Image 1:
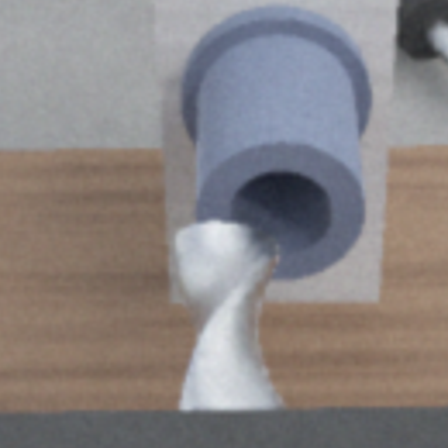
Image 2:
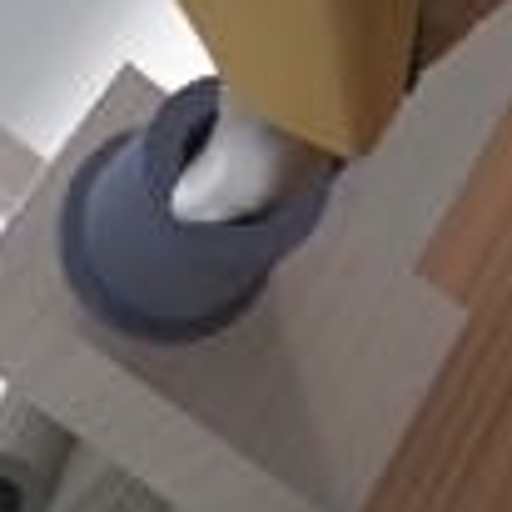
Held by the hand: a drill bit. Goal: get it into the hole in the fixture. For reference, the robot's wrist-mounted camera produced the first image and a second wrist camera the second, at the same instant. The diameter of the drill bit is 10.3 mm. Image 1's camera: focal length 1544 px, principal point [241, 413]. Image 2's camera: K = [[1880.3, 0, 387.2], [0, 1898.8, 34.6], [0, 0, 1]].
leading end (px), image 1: [227, 242]
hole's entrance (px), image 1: [280, 214]
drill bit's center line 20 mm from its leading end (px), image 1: [236, 377]
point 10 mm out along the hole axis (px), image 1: [283, 274]
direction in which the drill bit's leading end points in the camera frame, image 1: [-0.04, -0.68, 0.73]
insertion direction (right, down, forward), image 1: [-0.01, -0.69, 0.73]
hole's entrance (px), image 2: [239, 165]
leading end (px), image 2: [216, 178]
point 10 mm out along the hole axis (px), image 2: [277, 129]
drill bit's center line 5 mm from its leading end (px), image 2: [236, 158]
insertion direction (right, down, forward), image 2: [-0.39, 0.36, 0.85]
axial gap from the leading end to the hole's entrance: 6.9 mm
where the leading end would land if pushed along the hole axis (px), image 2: [191, 201]
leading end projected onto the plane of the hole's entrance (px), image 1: [227, 201]
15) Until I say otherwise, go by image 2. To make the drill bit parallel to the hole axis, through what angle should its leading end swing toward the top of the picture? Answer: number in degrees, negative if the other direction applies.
2
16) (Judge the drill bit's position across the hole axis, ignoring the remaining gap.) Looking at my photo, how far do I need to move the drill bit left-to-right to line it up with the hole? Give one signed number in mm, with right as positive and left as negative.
+4.2 mm
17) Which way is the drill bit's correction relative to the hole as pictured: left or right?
Right
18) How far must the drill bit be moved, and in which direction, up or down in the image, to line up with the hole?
3.8 mm up
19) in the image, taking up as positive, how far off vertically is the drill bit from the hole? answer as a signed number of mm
-3.8 mm
